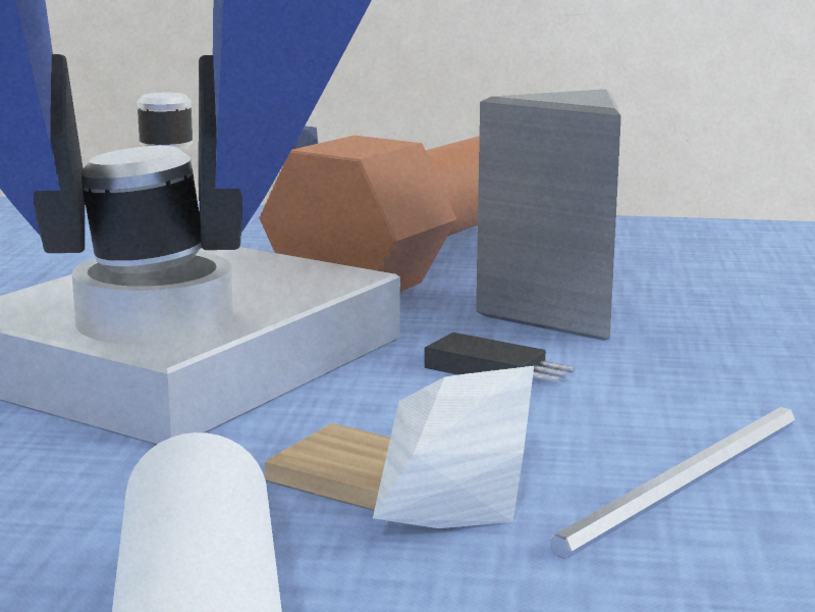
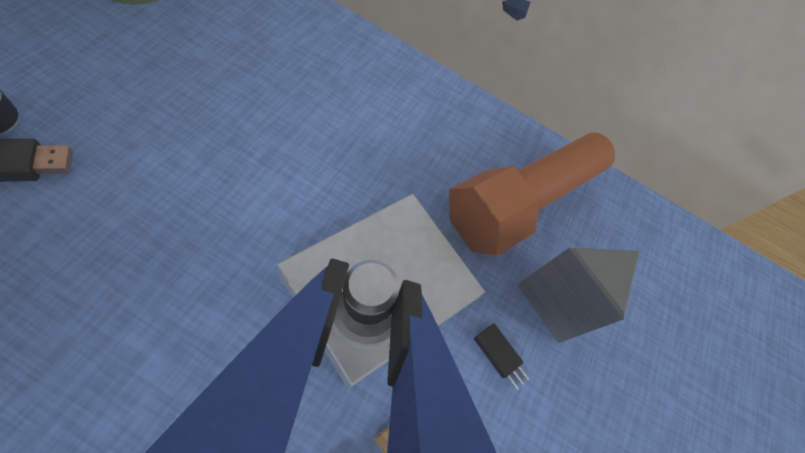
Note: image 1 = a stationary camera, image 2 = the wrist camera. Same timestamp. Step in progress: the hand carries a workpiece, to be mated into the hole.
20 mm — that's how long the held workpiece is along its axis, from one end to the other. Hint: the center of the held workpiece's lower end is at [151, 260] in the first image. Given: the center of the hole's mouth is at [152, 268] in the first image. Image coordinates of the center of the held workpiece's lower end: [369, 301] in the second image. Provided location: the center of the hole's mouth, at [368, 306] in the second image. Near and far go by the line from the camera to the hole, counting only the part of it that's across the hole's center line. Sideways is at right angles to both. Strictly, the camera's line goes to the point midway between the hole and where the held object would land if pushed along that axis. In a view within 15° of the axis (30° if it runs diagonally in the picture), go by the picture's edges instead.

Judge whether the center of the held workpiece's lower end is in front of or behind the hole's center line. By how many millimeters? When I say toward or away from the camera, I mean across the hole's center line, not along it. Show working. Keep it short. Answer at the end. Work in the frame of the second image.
The second image: lower end at [369, 301], hole at [368, 306]
The first image: lower end at [151, 260], hole at [152, 268]
Let g be the gap along the axis, d the offset away from the second image's camera, and s the offset to the right in the second image
s ≈ -0.5 mm
In the second image it looks 2.1 mm out along the axis: 0.29 g + 0.96 d = 2.1
In the first image it looks 1.5 mm out along the axis: 0.97 g + 0.25 d - 0.06 s = 1.5
Solving: g = 1.0 mm, d = 1.9 mm
=> Behind, 1.9 mm

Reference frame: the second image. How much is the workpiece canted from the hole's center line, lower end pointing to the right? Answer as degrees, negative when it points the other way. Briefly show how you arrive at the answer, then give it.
Lower end at [369, 301]
20 mm back along its center line: [371, 284]
If it were straight, that would be at [377, 286]
The difference has a component of 5.8 px to the left
At about 2.81 px/mm, that's 5.8 / 2.81 = 2.1 mm
Its tail end leans asin(2.1 / 20) = 6° that way, so its lower end points to the right
=> 6
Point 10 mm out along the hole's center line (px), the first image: [149, 216]
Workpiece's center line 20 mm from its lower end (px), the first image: [134, 156]
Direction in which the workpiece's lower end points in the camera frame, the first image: [0.10, 0.95, 0.30]
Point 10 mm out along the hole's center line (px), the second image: [371, 299]
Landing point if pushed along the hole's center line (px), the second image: [369, 302]
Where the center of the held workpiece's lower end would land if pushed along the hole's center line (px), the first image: [151, 266]
